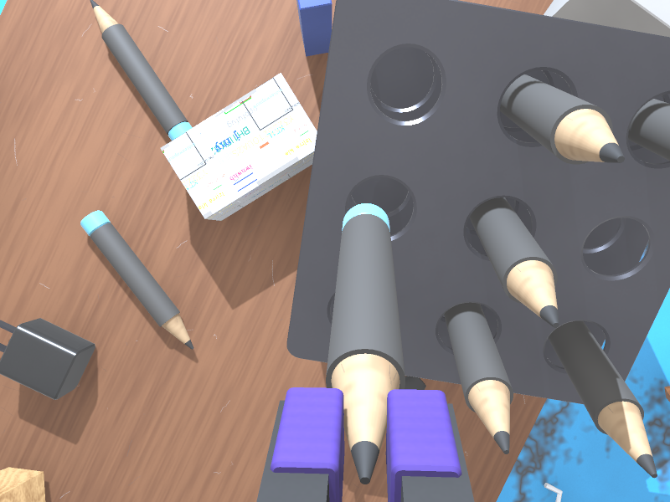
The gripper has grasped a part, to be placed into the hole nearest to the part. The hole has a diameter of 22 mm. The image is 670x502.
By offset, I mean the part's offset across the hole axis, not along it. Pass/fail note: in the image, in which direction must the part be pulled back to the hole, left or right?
Right
